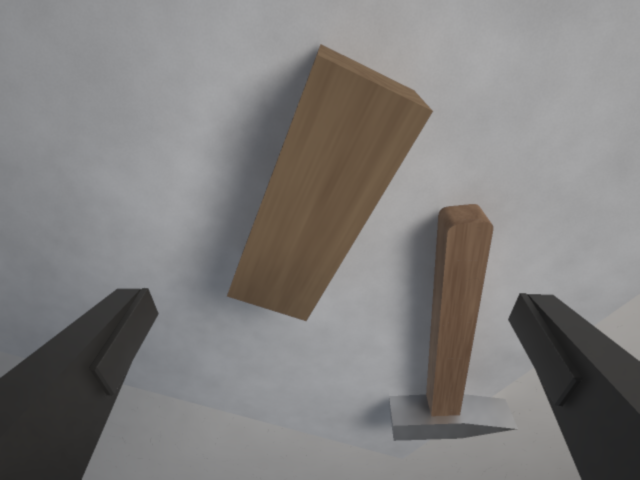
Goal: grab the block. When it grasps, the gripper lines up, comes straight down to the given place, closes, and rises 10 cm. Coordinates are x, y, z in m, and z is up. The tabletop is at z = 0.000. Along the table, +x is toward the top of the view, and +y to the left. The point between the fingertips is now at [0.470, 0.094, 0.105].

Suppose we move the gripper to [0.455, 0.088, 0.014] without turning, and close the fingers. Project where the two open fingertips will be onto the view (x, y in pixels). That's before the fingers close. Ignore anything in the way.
[247, 198] and [441, 199]

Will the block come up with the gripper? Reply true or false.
true

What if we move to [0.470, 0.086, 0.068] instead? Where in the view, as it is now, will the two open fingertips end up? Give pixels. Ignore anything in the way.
[217, 230] and [490, 232]

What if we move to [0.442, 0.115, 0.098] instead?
[128, 341] and [415, 346]

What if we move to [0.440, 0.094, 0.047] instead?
[223, 259] and [438, 261]

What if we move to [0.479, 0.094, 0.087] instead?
[172, 240] and [495, 243]

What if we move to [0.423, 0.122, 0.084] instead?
[143, 343] and [386, 348]

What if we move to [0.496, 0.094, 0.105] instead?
[125, 226] and [547, 229]

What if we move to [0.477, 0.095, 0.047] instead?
[208, 189] and [455, 190]
